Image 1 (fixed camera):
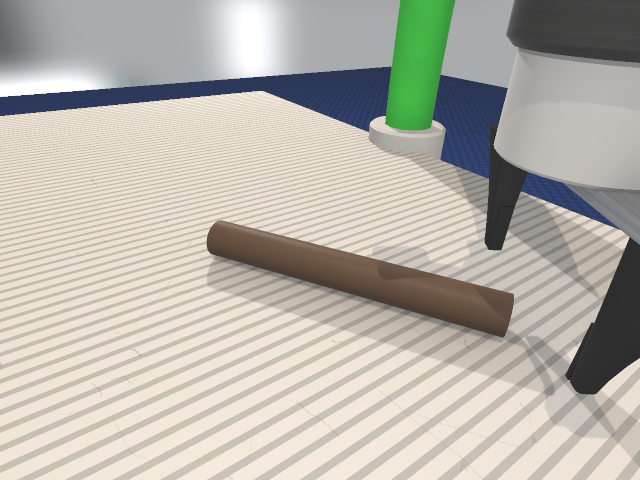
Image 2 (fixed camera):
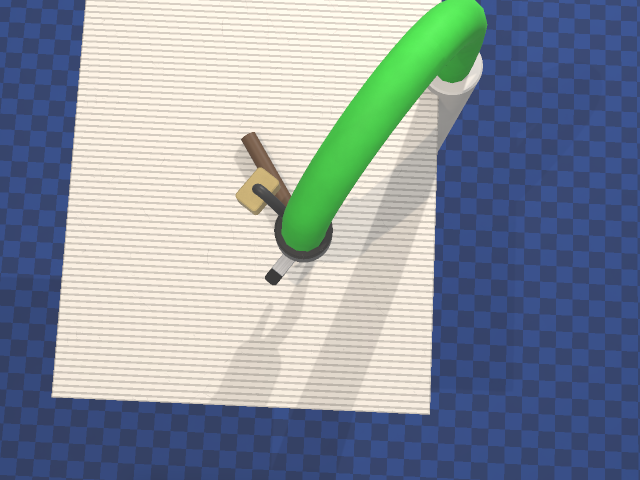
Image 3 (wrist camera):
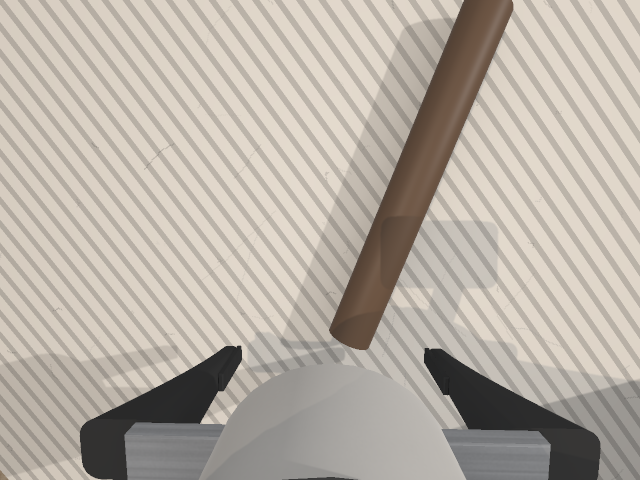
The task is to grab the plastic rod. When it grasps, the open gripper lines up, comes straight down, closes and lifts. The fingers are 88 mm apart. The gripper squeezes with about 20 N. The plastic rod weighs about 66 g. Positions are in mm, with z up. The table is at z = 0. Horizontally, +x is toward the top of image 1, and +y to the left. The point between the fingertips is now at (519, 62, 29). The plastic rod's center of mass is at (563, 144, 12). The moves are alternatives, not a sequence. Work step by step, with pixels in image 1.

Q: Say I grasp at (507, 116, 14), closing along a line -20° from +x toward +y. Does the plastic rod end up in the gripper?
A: Open fingertips: (393, 418) and (426, 285)
Their height above the table: 14 mm
Way in: a finger hits the plastic rod at (422, 271).
Answer: No.

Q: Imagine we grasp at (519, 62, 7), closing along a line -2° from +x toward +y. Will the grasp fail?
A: Open fingertips: (555, 413) and (485, 282)
Their height above the table: 7 mm
Way in: clear.
The fingers overlap it by 16 mm from their tips.
They only catch its edge, so the first finger pushes it aside.
Answer: Yes.
